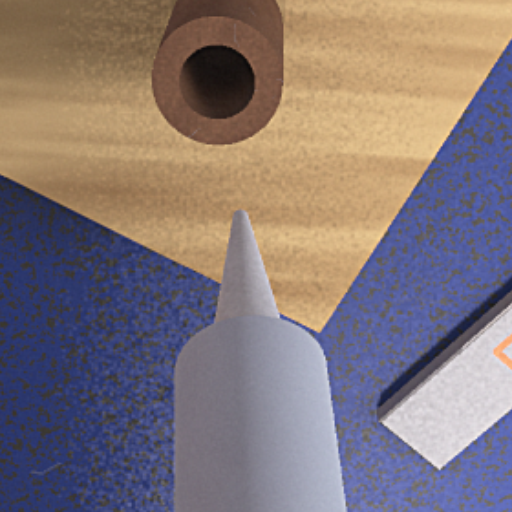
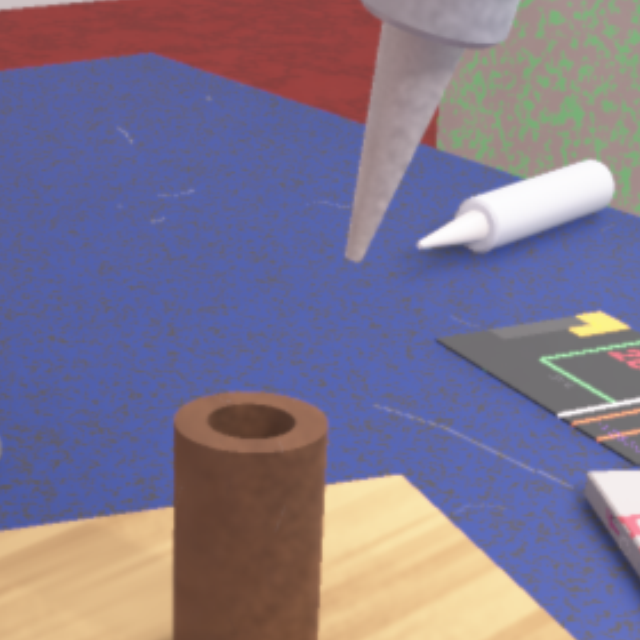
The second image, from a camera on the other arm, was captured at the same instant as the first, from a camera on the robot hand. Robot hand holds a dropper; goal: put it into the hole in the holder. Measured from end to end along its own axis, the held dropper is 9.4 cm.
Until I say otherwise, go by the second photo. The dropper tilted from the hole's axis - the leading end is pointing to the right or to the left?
Left

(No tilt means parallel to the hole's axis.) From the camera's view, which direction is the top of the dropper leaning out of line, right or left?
Right

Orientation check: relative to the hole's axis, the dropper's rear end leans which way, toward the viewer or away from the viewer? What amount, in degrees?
Toward, 5 deg

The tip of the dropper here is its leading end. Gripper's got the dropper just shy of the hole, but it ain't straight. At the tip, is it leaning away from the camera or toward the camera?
Away

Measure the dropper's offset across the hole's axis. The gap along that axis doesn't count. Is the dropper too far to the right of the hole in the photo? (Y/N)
Y

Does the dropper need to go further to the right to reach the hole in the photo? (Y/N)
N

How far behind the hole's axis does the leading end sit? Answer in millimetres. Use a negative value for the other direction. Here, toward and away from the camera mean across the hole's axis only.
-4

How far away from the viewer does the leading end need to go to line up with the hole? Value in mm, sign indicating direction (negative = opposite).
+4
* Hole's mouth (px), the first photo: x=217, y=82
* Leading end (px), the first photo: x=240, y=215
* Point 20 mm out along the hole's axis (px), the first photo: x=209, y=128
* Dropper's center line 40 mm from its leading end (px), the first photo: x=256, y=451
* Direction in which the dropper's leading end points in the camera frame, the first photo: [-0.07, -0.66, 0.75]
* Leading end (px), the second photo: x=353, y=257
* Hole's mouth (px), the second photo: x=251, y=421
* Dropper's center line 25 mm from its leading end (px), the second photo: x=421, y=43
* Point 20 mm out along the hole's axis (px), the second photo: x=255, y=258
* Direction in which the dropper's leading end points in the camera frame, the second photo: [-0.28, 0.81, 0.52]
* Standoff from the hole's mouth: 22 mm
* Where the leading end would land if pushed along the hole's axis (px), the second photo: x=343, y=437
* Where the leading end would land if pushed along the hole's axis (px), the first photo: x=245, y=157
